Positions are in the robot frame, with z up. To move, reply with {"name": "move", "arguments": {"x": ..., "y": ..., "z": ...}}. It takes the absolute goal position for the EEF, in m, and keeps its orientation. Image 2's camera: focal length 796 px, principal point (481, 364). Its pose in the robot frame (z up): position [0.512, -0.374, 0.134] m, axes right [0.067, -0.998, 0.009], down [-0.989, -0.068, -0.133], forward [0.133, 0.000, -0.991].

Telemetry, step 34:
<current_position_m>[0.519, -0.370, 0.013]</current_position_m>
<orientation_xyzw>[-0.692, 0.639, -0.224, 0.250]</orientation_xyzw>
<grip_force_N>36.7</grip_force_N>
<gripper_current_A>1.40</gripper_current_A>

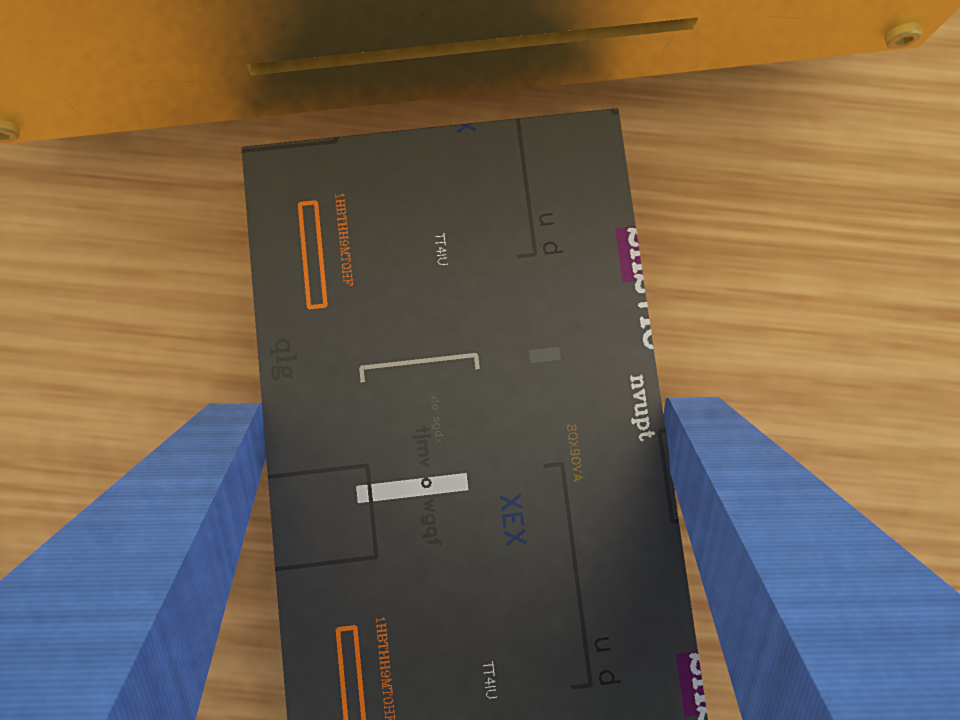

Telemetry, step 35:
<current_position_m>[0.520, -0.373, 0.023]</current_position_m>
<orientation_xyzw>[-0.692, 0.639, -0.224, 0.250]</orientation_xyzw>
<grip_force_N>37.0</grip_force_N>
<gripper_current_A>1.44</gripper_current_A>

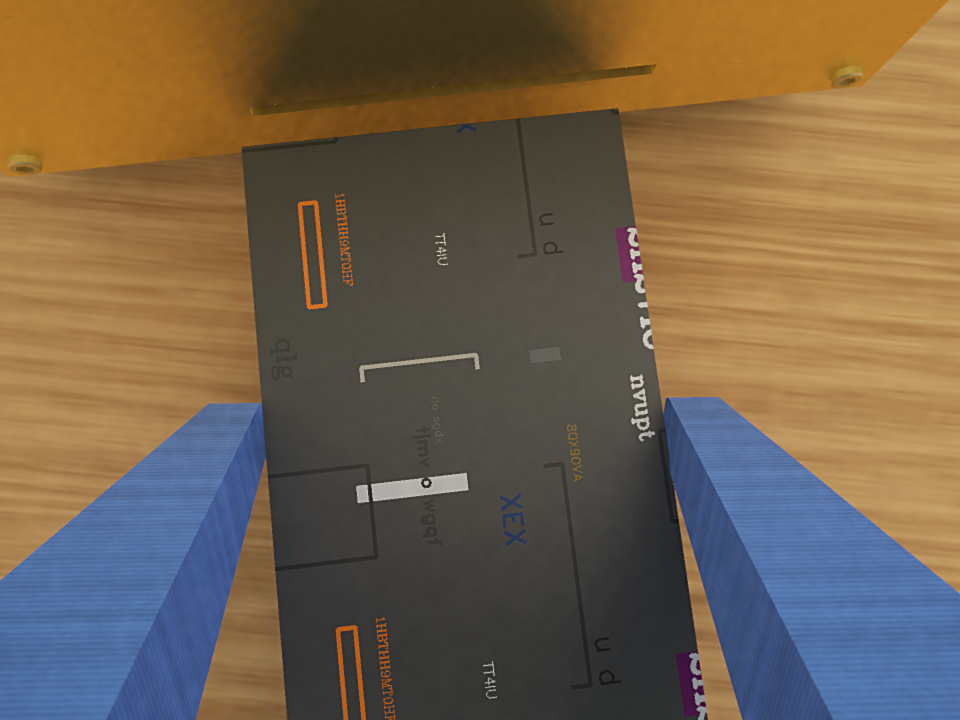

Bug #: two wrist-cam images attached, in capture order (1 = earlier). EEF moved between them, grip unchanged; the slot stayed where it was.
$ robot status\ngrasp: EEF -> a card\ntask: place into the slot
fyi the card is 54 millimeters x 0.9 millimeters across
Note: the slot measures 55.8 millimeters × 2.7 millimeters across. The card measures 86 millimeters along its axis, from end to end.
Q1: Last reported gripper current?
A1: 1.44 A
